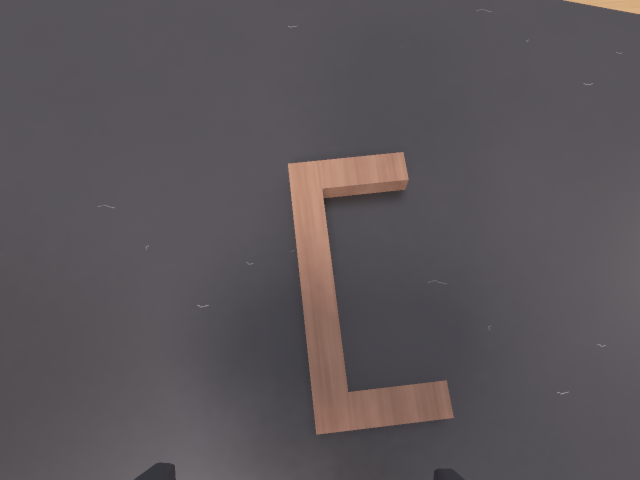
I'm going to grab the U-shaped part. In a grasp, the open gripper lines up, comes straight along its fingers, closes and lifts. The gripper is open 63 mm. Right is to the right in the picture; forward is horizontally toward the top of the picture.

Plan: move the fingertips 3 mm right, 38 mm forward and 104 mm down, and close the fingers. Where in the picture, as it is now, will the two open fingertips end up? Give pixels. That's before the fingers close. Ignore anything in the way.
[249, 364] and [388, 366]

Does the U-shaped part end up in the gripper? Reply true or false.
false

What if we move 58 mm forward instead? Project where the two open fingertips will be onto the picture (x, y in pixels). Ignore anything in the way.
[194, 249] and [418, 253]
